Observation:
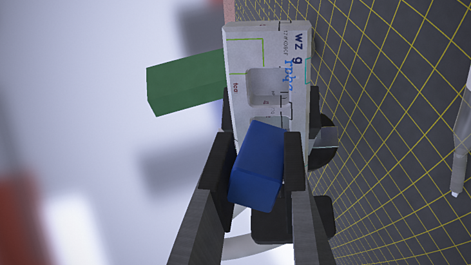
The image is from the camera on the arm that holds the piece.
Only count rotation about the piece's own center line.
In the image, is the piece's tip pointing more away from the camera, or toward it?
Away
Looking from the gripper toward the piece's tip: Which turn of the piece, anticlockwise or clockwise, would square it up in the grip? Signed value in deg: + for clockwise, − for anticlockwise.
-19
